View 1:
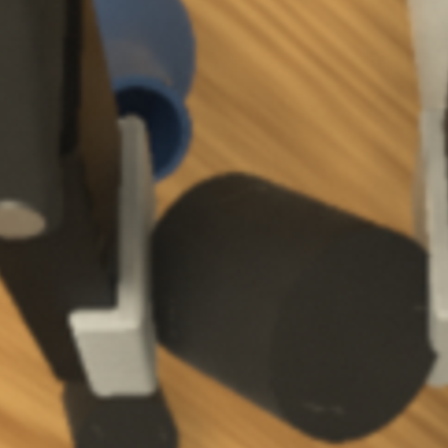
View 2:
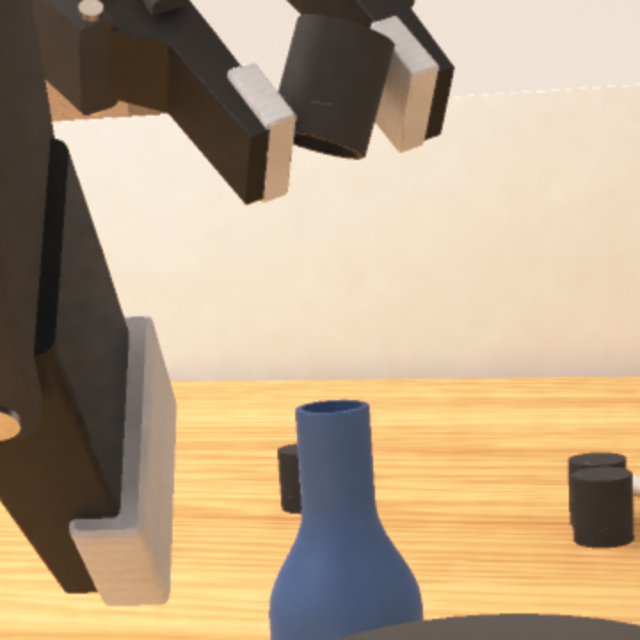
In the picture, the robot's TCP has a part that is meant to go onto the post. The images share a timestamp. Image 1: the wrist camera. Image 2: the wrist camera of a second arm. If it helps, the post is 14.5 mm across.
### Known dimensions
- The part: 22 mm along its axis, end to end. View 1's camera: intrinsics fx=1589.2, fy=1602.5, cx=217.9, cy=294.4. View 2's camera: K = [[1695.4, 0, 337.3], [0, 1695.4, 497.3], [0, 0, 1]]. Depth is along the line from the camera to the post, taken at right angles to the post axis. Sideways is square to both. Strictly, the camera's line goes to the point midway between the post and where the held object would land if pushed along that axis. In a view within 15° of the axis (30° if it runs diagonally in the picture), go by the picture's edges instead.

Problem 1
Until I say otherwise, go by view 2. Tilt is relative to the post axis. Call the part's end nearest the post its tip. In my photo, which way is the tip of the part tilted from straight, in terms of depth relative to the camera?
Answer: Toward the camera
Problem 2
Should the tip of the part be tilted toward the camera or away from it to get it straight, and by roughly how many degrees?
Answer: Away from the camera, 11°
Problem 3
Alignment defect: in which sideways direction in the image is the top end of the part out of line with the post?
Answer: Right
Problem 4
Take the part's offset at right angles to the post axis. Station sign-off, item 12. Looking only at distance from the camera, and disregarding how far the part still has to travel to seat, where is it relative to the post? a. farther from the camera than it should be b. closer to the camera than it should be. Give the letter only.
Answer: a
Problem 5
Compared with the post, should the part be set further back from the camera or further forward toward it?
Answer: Further forward
